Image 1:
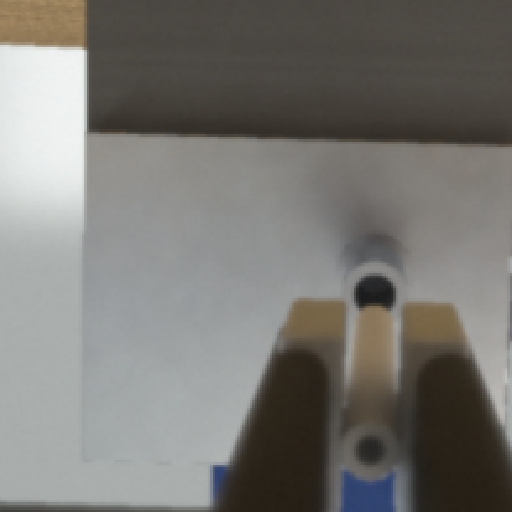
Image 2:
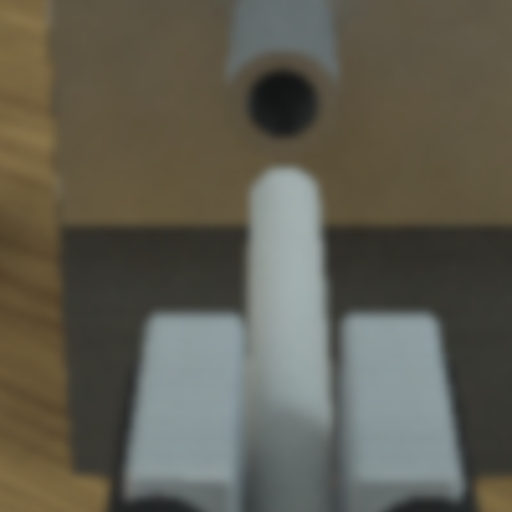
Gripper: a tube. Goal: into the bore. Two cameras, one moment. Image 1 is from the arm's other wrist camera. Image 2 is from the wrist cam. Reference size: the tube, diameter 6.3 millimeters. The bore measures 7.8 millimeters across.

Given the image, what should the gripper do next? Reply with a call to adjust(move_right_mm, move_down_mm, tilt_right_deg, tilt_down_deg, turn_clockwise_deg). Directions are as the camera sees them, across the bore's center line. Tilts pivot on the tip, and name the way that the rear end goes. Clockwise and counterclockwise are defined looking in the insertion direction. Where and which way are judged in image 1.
adjust(0.1, -0.3, 0, 0, 0)
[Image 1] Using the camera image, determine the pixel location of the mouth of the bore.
[374, 295]
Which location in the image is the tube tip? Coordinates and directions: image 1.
[374, 324]
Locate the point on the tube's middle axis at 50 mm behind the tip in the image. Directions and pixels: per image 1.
[371, 408]
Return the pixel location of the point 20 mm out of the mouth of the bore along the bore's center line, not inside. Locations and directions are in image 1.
[374, 316]
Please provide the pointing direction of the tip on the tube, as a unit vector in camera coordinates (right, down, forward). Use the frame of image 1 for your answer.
[0.01, -0.11, 0.99]
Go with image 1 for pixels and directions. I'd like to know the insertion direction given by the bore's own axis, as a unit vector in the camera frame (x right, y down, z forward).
[0.00, -0.11, 0.99]
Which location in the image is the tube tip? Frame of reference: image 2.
[284, 199]
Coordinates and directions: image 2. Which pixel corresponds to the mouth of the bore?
[283, 104]
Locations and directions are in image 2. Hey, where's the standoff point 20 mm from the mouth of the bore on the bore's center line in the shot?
[283, 177]
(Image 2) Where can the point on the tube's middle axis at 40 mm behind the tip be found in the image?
[289, 420]
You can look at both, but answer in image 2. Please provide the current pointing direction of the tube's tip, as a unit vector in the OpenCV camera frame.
[-0.02, -0.38, 0.93]
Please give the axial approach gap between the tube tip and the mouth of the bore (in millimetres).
25.7 mm
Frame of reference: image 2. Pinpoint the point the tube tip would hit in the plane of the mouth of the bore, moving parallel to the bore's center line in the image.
[283, 102]
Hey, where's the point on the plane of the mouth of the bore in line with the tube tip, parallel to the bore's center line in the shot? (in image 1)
[374, 296]
